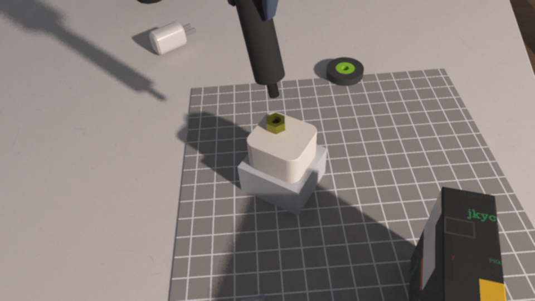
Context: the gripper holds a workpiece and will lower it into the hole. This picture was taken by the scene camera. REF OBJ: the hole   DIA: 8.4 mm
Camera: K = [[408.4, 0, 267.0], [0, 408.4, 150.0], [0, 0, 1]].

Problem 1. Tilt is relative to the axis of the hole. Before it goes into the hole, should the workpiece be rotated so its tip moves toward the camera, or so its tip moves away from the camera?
It should be rotated so its tip moves away from the camera.

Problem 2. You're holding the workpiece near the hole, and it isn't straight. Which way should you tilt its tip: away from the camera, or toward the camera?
away

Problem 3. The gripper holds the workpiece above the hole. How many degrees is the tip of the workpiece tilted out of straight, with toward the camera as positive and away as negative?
+8°

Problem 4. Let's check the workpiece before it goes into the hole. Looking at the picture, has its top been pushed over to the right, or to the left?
Left
